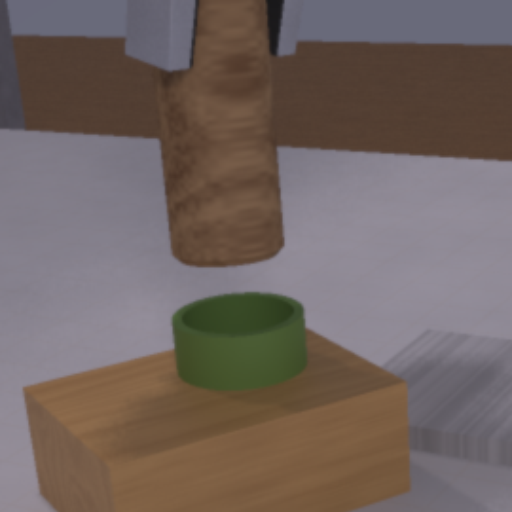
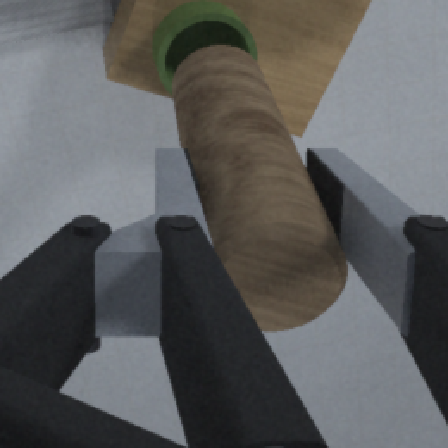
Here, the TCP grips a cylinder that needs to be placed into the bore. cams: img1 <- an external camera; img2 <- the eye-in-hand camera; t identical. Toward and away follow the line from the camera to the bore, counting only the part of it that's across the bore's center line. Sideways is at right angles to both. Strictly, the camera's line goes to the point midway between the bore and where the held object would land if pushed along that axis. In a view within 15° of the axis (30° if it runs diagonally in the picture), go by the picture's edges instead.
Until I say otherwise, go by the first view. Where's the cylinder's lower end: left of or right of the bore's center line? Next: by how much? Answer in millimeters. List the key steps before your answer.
Tip at [228, 257], bore at [237, 313]
Gap along the axis ≈ 14.3 mm
Pushed straight in, it lands at [233, 312]
Its miss has a component of 3.9 px left
Scale that way ≈ 4.05 px/mm
Offset = 3.9 / 4.05 = 1.0 mm
Final answer: 1.0 mm left

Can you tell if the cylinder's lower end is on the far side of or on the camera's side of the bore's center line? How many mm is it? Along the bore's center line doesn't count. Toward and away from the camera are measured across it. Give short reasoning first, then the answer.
The first view: tip at [228, 257], bore at [237, 313]
The second view: tip at [216, 83], bore at [207, 61]
Let g be the gap along the axis, d the offset away from the first view's camera, and s the offset to the right in the first view
s ≈ -1.0 mm
In the first view it looks 13.9 mm out along the axis: 0.94 g + 0.33 d = 13.9
In the second view it looks -0.7 mm across the axis (right is positive): -0.96 d - 0.28 s = -0.7
Solving: g = 14.4 mm, d = 1.0 mm
Final answer: 1.0 mm to the far side

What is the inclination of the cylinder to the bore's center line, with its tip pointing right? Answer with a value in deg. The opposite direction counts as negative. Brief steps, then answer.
Tip at [228, 257]
50 mm back along its center line: [209, 43]
If it were straight, that would be at [210, 45]
The difference has a component of 0.5 px left
At about 4.37 px/mm, that's 0.5 / 4.37 = 0.1 mm
Its back end leans asin(0.1 / 50) = 0° that way
Final answer: 0

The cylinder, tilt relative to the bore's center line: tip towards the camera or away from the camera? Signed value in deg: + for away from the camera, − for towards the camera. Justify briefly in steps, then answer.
If it were straight, the cylinder would be seen about 73° from end-on
It's seen about 79° from end-on
Its back end leans 79 - 73 = 6° away from the camera, so its tip points towards the camera
Final answer: -6
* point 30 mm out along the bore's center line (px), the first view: [227, 194]
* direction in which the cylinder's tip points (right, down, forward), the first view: [0.07, 0.94, 0.33]
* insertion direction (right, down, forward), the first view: [0.06, 0.90, 0.42]
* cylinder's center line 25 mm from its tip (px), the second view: [229, 127]
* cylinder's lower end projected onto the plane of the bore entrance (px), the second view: [207, 65]
